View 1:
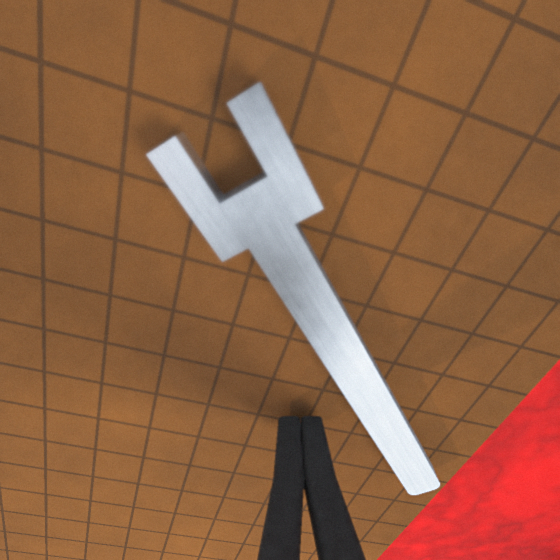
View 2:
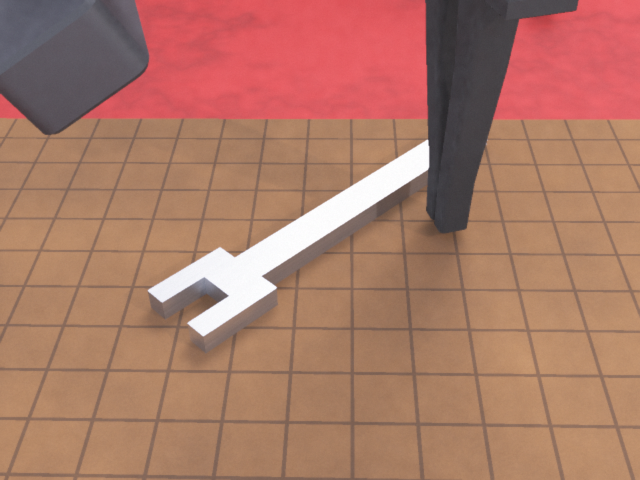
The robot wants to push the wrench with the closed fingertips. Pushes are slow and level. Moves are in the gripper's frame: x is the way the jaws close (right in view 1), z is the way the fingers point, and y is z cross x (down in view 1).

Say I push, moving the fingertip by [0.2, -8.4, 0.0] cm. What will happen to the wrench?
It slides, and turns clockwise by about 10° (seen from above).

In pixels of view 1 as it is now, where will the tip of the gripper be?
[318, 225]

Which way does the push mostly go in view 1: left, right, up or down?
up
